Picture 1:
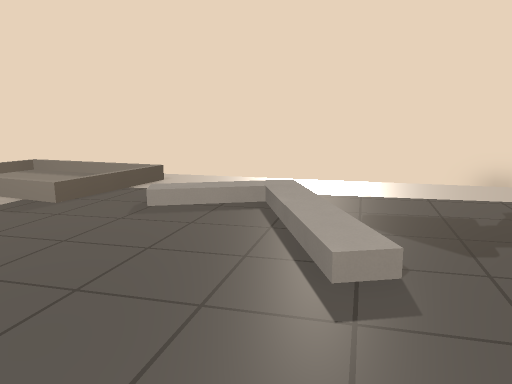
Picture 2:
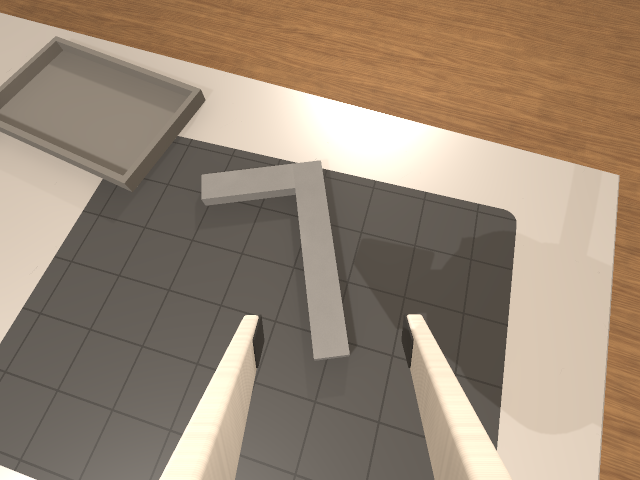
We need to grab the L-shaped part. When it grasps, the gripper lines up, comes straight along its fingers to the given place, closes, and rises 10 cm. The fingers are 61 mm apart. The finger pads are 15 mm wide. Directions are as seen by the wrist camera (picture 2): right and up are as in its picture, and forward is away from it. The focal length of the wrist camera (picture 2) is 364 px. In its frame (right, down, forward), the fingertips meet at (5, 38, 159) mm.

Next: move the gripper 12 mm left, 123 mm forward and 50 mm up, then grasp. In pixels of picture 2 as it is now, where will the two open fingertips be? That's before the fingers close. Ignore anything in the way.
(272, 224) and (351, 224)

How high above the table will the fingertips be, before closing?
11 mm

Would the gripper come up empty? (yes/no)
no

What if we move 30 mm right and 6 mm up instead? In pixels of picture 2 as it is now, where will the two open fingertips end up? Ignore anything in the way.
(330, 314) and (470, 314)

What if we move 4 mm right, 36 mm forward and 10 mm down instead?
(281, 330) and (395, 330)

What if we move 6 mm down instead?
(263, 341) and (402, 341)

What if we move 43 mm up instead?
(263, 230) and (402, 228)
